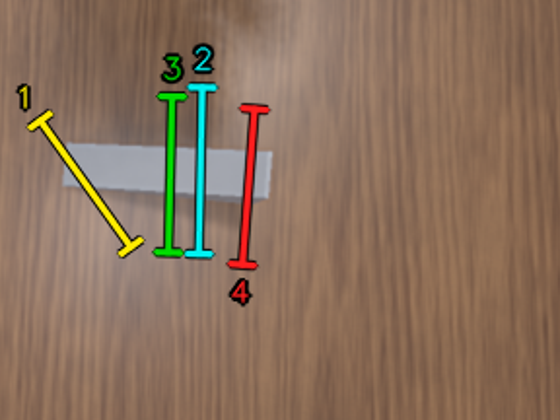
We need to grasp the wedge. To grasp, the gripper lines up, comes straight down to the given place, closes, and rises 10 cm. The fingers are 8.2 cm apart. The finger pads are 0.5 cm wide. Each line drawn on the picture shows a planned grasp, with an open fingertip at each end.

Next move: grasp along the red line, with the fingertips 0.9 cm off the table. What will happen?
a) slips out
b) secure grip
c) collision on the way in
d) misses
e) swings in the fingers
b
